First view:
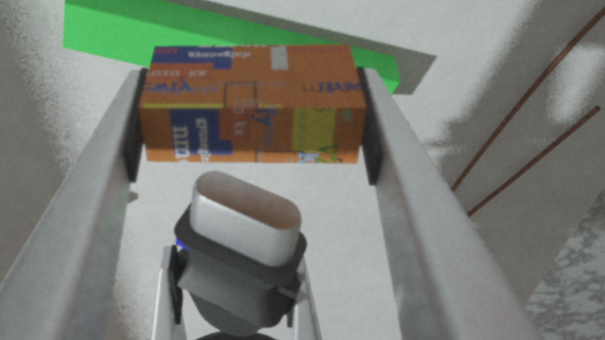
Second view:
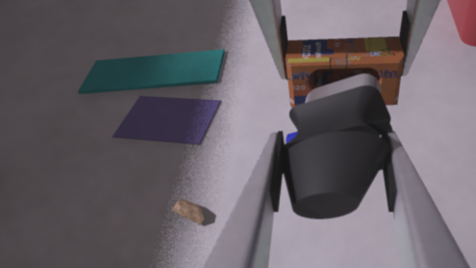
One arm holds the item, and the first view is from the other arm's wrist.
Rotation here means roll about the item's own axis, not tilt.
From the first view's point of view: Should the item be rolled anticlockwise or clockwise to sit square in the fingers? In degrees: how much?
23.3° anticlockwise
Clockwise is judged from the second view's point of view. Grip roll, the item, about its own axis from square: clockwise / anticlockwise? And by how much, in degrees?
23.3° anticlockwise
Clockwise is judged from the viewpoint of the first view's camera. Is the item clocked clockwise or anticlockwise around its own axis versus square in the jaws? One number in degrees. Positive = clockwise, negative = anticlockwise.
23.3
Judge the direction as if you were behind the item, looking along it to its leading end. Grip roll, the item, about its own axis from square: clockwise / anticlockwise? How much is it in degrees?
23.3° anticlockwise
